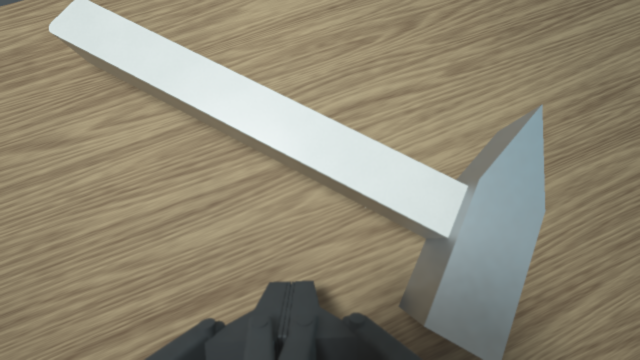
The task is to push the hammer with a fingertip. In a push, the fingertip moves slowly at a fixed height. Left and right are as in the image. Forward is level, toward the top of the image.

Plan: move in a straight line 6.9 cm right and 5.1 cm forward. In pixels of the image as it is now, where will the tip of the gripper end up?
(446, 182)

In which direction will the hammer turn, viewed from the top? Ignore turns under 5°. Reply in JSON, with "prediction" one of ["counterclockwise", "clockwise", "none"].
{"prediction": "clockwise"}

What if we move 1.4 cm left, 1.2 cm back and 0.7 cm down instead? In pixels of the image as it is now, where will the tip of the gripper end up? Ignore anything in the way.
(260, 330)
